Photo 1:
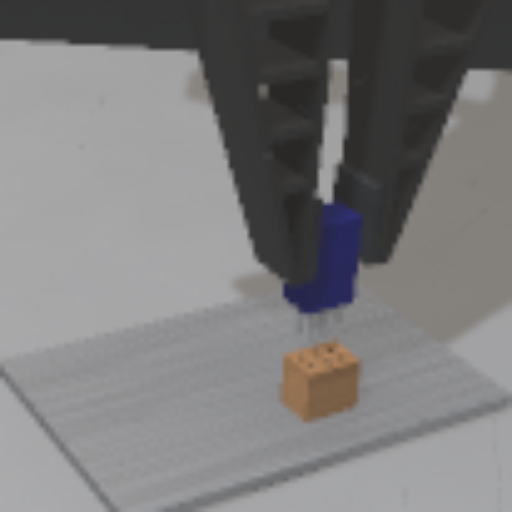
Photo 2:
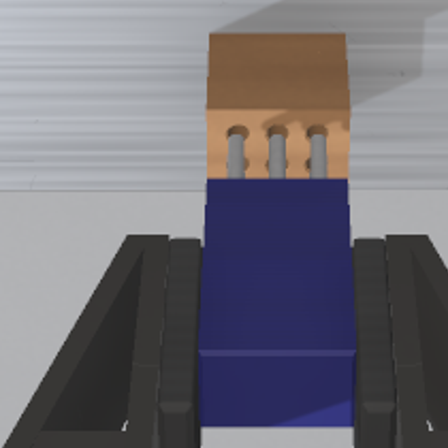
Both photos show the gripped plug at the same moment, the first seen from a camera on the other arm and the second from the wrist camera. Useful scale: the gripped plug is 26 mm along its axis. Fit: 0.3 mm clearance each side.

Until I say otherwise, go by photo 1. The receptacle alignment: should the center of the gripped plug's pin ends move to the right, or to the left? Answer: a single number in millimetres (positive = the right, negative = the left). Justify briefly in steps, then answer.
Leading end at (315, 332), receptacle at (322, 357)
Gap along the axis ≈ 4.4 mm
Pushed straight in, it lands at (314, 351)
Its miss has a component of 9.4 px to the left
Scale that way ≈ 4.92 px/mm
Offset = 9.4 / 4.92 = 1.9 mm
Final answer: 1.9

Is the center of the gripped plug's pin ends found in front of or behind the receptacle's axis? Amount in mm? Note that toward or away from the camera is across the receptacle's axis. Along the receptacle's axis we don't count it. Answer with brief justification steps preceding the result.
Photo 1: leading end at (315, 332), receptacle at (322, 357)
Photo 2: leading end at (277, 156), receptacle at (278, 150)
Let g be the gap along the axis, d the offset away from photo 1's camera, and s the offset to the right in photo 1
s ≈ -1.9 mm
In photo 1 it looks 4.9 mm out along the axis: 0.86 g + 0.51 d = 4.9
In photo 2 it looks 0.5 mm out along the axis: 0.64 g - 0.6 d + 0.47 s = 0.5
Solving: g = 4.3 mm, d = 2.3 mm
Final answer: behind, 2.3 mm

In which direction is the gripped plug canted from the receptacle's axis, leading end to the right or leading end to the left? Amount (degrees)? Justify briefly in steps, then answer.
Leading end at (315, 332)
20 mm back along its center line: (323, 243)
If it were straight, that would be at (324, 243)
The difference has a component of 0.7 px to the left
At about 5.16 px/mm, that's 0.7 / 5.16 = 0.1 mm
Its rear end leans asin(0.1 / 20) = 0° that way
Final answer: 0 degrees
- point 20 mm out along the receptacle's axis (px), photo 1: (331, 269)
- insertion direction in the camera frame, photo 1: [-0.04, 0.85, 0.53]
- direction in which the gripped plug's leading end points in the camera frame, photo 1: [-0.03, 0.85, 0.53]
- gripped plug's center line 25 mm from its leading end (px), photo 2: (277, 377)
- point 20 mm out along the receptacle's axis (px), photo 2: (280, 314)
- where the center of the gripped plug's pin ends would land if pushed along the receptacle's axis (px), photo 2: (276, 123)

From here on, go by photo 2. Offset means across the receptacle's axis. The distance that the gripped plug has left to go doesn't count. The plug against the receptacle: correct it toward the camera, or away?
away

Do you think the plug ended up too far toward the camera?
Yes
